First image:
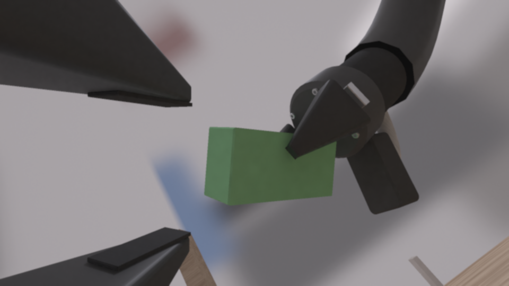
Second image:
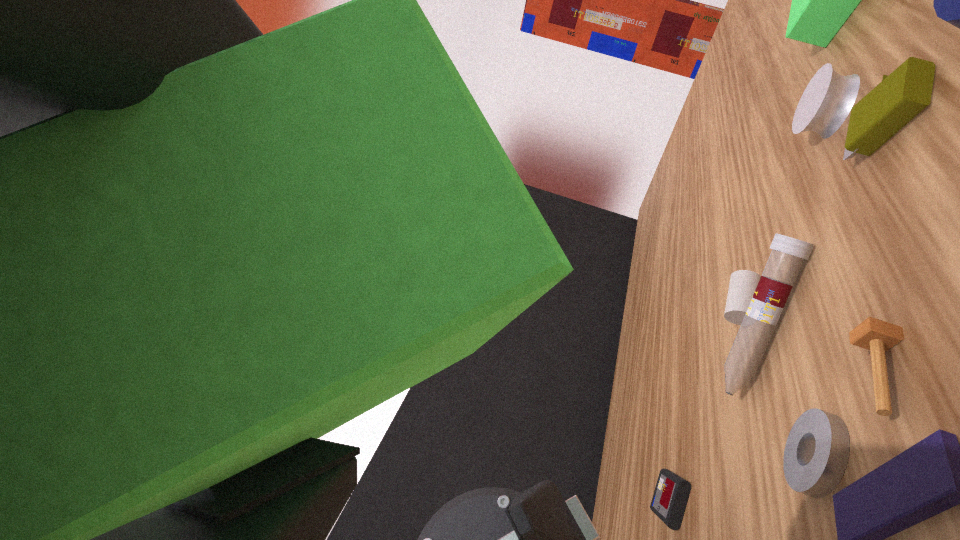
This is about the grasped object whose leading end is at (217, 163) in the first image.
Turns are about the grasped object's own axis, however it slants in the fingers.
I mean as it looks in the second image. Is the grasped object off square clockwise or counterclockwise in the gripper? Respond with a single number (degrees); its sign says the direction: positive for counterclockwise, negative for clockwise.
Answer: +28
